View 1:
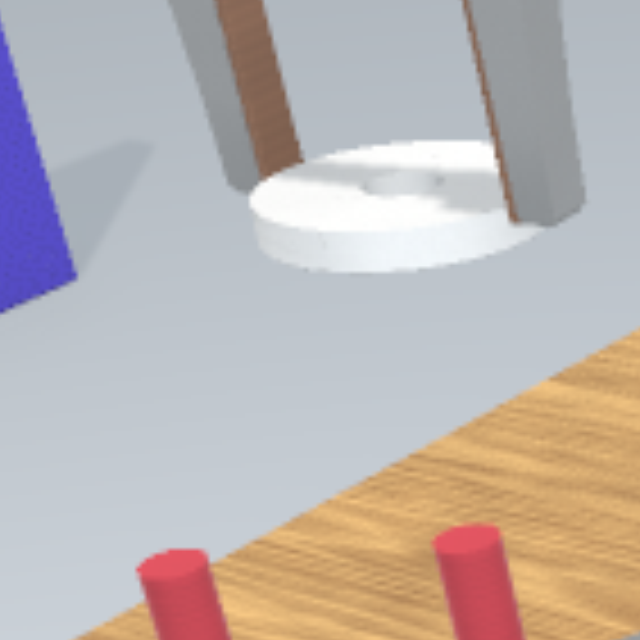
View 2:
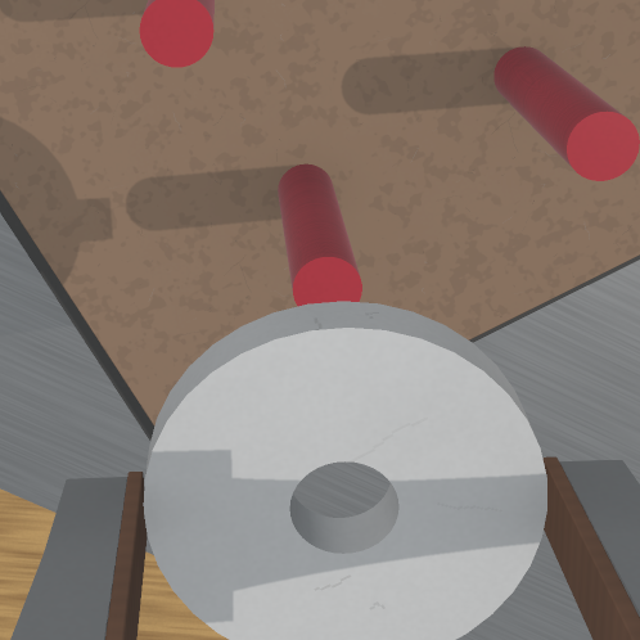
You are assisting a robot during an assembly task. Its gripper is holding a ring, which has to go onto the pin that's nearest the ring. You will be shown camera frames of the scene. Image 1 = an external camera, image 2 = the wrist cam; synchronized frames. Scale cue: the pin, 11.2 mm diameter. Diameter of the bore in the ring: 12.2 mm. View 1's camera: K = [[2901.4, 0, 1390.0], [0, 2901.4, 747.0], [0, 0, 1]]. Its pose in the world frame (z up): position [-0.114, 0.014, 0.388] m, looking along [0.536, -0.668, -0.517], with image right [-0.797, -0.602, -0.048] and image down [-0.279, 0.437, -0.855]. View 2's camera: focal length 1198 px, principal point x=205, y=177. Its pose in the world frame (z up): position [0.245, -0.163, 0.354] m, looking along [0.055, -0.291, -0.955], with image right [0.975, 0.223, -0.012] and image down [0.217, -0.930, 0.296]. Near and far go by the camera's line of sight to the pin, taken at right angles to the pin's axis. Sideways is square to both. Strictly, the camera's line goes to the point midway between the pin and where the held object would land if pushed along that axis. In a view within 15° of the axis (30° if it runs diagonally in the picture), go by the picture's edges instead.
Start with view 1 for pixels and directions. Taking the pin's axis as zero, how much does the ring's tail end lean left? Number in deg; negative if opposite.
-3

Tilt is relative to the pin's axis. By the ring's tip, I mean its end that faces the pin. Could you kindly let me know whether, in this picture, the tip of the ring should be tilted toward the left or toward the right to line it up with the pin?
The tip should be tilted toward the right.

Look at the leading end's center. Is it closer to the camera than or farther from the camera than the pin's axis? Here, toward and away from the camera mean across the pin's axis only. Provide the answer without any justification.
Closer

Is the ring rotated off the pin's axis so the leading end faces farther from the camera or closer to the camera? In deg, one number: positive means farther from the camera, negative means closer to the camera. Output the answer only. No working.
-1
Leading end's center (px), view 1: x=409, y=225
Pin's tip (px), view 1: x=466, y=538
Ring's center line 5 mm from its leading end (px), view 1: x=403, y=194
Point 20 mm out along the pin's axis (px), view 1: x=440, y=429
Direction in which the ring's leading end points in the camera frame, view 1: [0.01, 0.87, 0.49]
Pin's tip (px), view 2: x=327, y=289
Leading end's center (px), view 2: x=339, y=474
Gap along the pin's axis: 55.5 mm
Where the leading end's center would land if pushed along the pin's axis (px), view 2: x=306, y=290
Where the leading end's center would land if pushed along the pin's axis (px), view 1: x=483, y=540

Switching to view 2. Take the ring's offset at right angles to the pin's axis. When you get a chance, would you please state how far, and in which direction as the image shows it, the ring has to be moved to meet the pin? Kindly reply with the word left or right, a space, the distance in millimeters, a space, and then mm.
right 3.3 mm

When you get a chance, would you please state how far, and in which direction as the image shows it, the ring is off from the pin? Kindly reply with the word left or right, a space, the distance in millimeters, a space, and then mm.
left 3.3 mm
